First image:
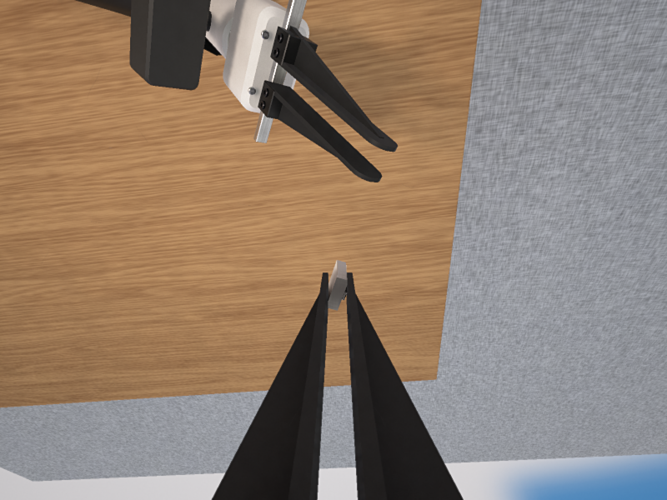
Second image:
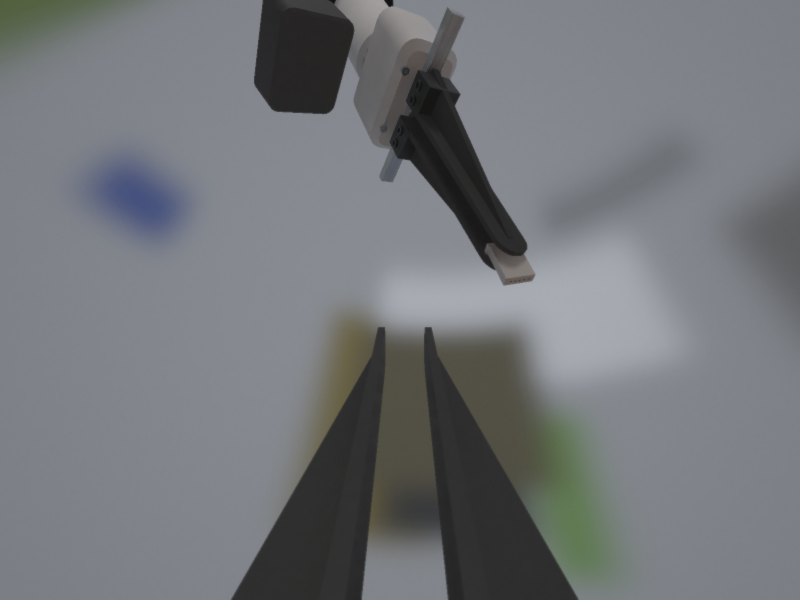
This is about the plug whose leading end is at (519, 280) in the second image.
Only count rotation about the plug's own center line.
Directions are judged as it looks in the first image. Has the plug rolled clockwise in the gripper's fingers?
yes
